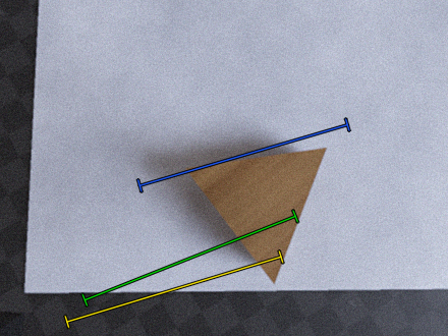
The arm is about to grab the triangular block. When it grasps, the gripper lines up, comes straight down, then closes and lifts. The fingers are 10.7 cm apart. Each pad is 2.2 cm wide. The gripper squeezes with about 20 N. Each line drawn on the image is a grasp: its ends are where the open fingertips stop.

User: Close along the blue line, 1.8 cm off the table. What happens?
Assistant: It's held firmly, and lifts cleanly.
